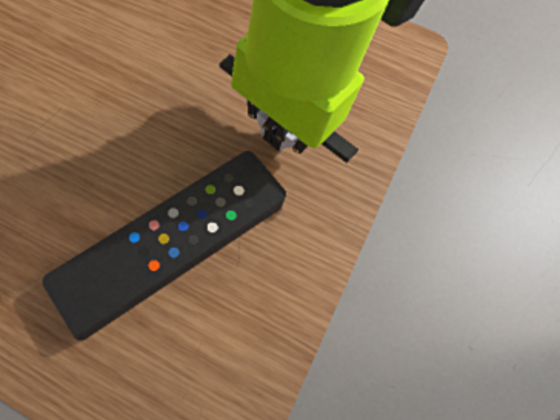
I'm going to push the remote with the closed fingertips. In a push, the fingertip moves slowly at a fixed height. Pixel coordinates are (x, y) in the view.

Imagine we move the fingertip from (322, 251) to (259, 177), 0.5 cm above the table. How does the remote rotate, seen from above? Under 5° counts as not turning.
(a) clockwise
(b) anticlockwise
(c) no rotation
b
